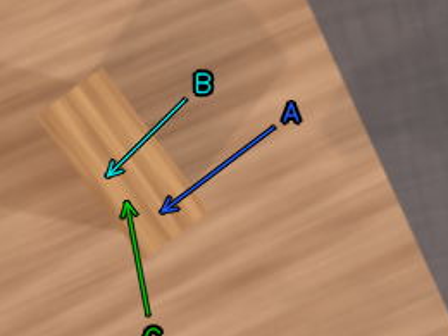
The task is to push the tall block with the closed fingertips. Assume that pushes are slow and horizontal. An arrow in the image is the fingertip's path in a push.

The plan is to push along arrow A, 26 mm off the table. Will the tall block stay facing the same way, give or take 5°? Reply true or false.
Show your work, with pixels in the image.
The push goes from (273, 127) to (162, 211).
In the image, it goes mostly left.
The center of mass is at (120, 162).
The push's line passes below the center of mass.
Pushing left, below the center of mass, turns it clockwise.
Answer: false
